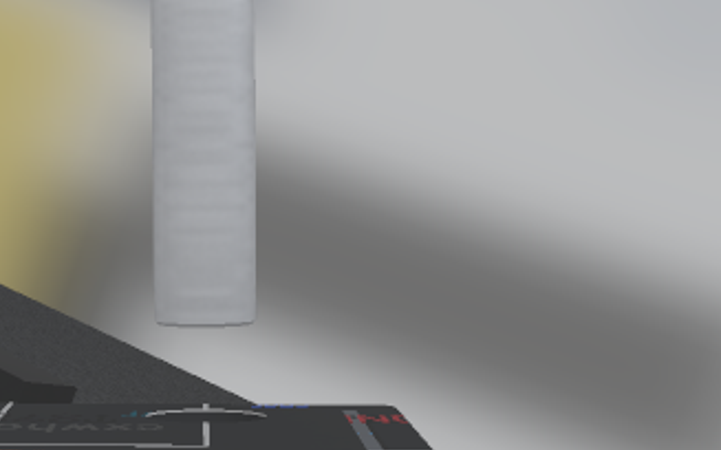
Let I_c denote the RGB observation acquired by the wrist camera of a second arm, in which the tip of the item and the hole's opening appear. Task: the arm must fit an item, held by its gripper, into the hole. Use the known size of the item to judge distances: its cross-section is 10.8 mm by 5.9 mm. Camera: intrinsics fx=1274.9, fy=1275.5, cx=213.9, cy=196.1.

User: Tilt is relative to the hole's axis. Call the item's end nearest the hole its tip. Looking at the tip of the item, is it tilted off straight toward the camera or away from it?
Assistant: Away
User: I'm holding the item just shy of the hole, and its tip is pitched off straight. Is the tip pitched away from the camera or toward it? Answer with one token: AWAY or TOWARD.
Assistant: AWAY
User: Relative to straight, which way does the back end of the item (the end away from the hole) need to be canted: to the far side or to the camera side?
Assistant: Far side
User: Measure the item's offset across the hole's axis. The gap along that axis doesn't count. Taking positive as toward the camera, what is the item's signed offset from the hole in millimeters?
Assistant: -4.7 mm
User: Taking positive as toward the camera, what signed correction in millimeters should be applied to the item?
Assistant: +4.7 mm
